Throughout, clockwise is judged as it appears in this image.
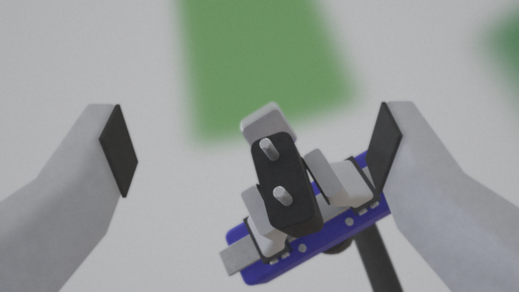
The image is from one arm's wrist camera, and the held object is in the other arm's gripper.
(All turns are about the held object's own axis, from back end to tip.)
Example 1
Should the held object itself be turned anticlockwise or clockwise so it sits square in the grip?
anticlockwise
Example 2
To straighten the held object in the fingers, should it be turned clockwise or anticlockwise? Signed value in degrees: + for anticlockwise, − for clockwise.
12
